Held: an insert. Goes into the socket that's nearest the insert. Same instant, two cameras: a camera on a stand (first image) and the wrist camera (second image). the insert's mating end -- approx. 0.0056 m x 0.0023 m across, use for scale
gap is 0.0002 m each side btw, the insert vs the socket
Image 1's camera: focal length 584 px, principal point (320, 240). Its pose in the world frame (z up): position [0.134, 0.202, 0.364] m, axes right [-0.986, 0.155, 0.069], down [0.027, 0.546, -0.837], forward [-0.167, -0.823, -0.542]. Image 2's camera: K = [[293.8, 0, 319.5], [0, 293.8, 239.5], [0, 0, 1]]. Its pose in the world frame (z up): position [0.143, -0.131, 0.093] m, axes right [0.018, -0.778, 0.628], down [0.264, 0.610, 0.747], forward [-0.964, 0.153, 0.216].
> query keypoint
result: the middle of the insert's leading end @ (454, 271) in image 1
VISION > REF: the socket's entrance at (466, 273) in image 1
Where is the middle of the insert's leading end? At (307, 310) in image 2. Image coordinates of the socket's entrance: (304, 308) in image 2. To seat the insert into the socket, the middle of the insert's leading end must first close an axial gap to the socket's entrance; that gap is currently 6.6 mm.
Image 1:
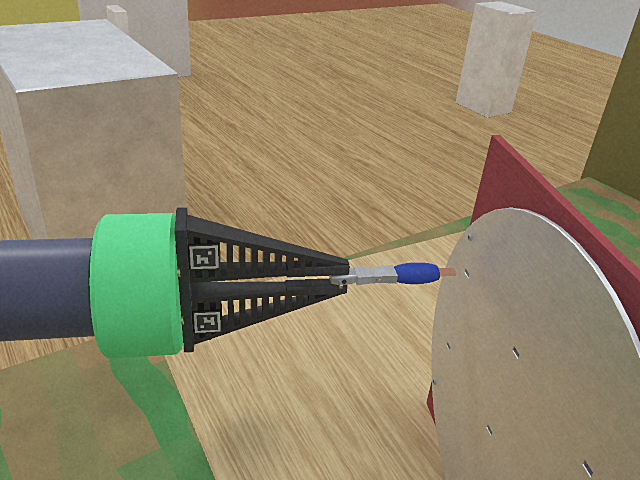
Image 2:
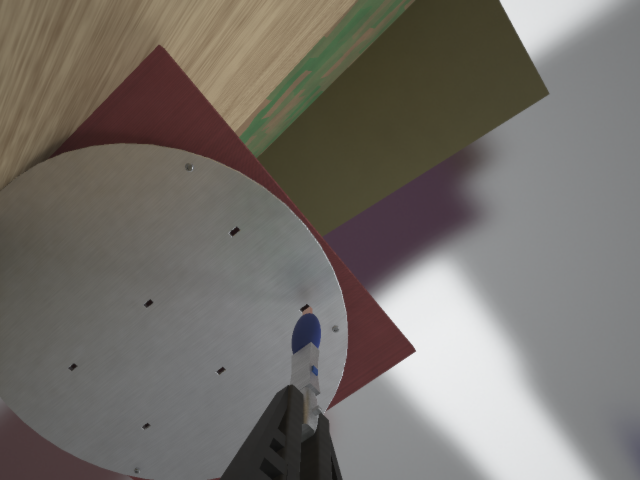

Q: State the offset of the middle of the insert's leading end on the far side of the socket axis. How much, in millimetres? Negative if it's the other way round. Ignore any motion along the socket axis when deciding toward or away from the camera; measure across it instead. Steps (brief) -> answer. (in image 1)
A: Image 1: leading end at (454, 271), socket at (466, 273)
Image 2: leading end at (307, 310), socket at (304, 308)
Let g be the gap along the axis, d the offset away from image 1's camera, and s the offset downward in image 1
s ≈ -1.3 mm
In image 1 it looks 7.2 mm out along the axis: 0.91 g + 0.4 d = 7.2
In image 2 it looks 0.8 mm out along the axis: 0.48 g - 0.87 d - 0.14 s = 0.8
Solving: g = 6.6 mm, d = 2.9 mm
=> +2.9
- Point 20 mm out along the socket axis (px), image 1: (436, 274)
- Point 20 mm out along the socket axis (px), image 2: (303, 326)
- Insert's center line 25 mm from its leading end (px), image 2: (306, 335)
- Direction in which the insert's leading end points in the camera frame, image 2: [-0.01, -0.27, 0.96]
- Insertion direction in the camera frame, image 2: [-0.01, -0.27, 0.96]
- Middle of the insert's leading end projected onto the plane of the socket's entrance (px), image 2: (308, 304)
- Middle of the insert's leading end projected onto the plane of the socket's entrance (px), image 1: (464, 271)
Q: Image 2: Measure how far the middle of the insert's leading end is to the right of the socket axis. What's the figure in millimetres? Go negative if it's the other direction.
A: +1.8
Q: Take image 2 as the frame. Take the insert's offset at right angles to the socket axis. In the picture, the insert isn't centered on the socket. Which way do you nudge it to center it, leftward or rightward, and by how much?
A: Leftward, 1.8 mm
